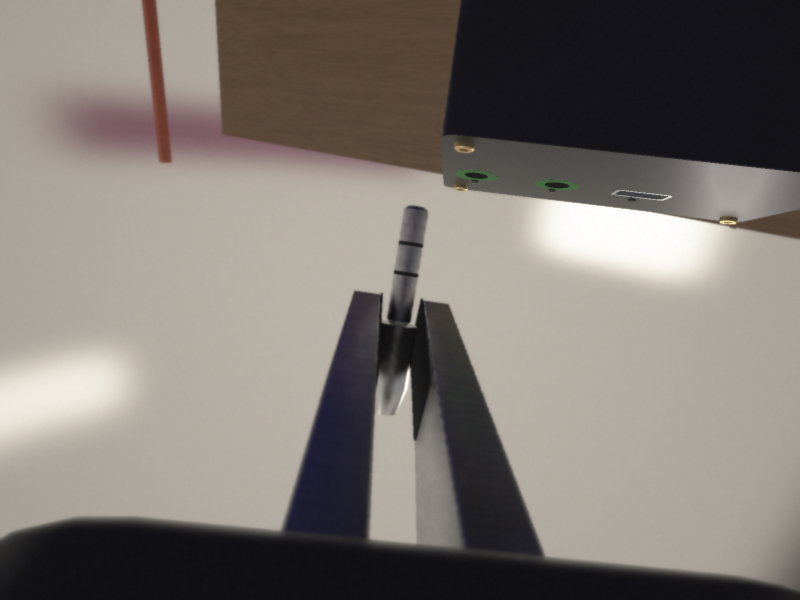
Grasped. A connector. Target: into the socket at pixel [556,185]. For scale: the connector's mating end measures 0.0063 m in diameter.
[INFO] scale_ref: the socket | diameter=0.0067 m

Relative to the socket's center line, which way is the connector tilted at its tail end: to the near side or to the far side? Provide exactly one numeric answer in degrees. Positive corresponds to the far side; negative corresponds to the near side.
1
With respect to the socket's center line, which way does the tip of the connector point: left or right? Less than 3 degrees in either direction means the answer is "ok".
ok
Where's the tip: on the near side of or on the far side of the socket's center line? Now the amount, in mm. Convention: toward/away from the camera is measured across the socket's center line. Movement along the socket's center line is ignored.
18.4 mm to the near side
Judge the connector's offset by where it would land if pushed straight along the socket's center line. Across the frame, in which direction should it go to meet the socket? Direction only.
right
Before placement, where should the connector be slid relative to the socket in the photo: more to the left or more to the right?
It should be slid more to the right.
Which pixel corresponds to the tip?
[416, 207]
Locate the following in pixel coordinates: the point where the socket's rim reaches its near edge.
[559, 182]
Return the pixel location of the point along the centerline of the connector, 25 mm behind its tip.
[401, 304]
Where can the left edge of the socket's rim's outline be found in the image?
[544, 183]
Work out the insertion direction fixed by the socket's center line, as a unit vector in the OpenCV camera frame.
[0.14, -0.99, -0.05]
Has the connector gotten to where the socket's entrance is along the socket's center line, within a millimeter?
no
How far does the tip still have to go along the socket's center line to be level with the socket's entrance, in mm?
13.6 mm
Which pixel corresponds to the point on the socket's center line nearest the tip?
[548, 233]
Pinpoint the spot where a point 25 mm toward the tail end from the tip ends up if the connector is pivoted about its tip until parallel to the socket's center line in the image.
[402, 305]
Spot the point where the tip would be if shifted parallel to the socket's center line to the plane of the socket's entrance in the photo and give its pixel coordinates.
[424, 153]
